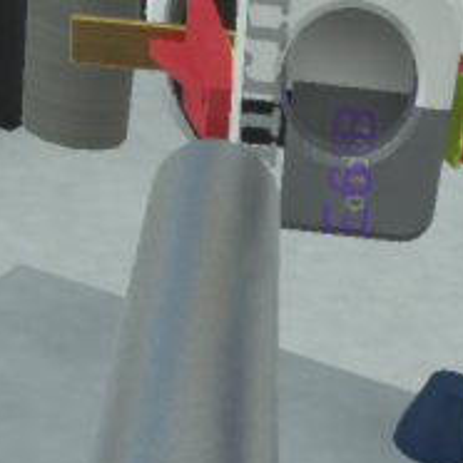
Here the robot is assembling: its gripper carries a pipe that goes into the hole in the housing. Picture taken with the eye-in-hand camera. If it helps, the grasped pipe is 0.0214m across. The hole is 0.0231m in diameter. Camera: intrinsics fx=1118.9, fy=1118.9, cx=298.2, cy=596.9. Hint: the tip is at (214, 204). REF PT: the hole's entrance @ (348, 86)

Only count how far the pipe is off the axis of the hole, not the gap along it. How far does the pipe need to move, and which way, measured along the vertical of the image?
16.4 mm toward the top

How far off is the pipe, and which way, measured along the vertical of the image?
16.4 mm toward the bottom

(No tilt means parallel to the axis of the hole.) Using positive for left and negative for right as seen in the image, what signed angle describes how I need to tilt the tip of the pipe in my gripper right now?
-3°

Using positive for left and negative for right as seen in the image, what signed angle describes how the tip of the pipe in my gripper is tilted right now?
3°

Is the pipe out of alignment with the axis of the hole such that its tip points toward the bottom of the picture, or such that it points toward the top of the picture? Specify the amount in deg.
9° up

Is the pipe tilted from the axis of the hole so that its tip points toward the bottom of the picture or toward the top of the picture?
up

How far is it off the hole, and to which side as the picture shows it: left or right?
21.7 mm to the left

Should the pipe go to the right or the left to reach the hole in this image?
The right

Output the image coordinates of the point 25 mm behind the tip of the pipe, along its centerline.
(207, 270)

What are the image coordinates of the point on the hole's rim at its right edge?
(418, 87)

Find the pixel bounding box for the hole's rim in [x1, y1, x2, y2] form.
[279, 8, 418, 160]

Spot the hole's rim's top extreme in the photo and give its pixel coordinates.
(350, 8)

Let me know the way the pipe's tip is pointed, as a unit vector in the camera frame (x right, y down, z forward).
[-0.01, -0.66, 0.76]

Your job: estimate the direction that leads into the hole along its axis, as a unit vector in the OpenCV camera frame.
[0.04, -0.52, 0.85]

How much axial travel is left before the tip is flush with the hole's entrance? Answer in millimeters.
Hard to tell when looking along the axis: roughly 7 to 28 mm. A look from the side would help.

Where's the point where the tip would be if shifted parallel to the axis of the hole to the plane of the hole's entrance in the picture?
(222, 188)
